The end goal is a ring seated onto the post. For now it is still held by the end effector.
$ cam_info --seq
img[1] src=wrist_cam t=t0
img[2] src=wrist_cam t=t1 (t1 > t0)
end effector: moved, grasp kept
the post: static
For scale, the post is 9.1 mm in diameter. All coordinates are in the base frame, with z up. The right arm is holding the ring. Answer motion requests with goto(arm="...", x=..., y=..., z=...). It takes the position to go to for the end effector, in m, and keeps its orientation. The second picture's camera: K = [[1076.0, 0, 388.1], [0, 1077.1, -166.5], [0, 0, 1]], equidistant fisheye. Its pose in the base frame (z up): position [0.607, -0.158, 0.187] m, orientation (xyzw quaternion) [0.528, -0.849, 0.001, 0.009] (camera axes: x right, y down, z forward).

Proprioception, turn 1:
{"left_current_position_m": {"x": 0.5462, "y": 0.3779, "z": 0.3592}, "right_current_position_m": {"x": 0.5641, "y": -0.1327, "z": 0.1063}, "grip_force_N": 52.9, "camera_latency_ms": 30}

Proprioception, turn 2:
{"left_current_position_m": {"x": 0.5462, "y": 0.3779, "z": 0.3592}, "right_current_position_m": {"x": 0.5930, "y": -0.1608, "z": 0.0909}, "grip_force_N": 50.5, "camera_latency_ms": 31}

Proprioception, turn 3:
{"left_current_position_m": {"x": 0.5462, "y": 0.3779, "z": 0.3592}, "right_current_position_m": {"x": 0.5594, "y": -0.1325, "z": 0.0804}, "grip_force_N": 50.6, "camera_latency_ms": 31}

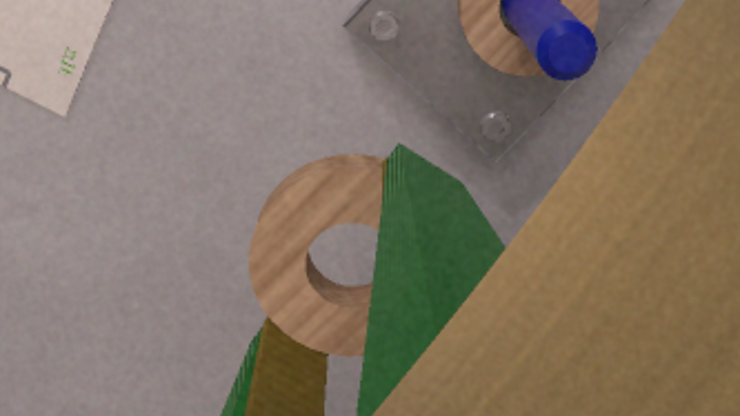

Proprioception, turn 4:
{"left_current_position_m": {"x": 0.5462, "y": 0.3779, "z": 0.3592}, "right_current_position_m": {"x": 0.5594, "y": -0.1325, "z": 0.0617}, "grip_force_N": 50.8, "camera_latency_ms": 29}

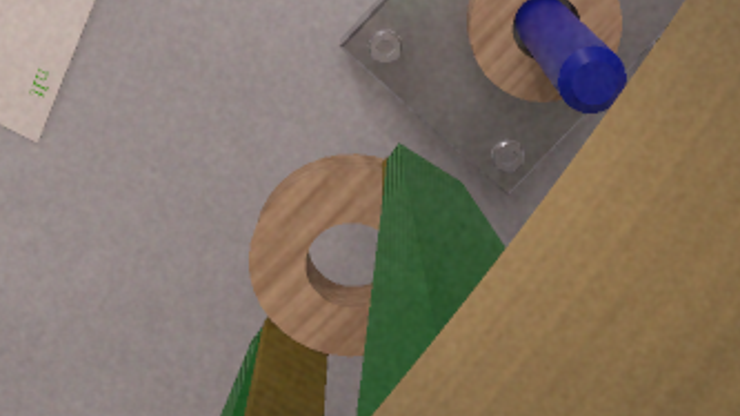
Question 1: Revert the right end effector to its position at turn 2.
goto(arm="right", x=0.5930, y=-0.1608, z=0.0909)
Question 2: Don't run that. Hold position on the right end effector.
goto(arm="right", x=0.5594, y=-0.1325, z=0.0617)
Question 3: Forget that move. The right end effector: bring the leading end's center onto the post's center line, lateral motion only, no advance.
goto(arm="right", x=0.5644, y=-0.1695, z=0.0617)
